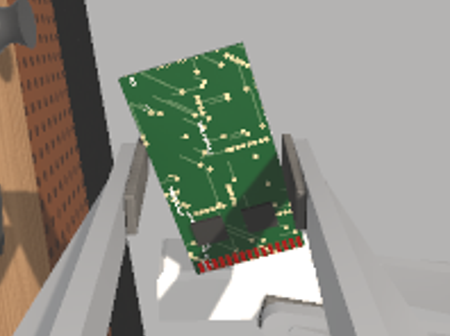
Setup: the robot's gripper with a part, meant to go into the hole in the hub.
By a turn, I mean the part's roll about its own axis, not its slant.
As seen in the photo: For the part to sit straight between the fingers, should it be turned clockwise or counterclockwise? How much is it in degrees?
Clockwise, 0.5°
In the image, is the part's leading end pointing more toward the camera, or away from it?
Away
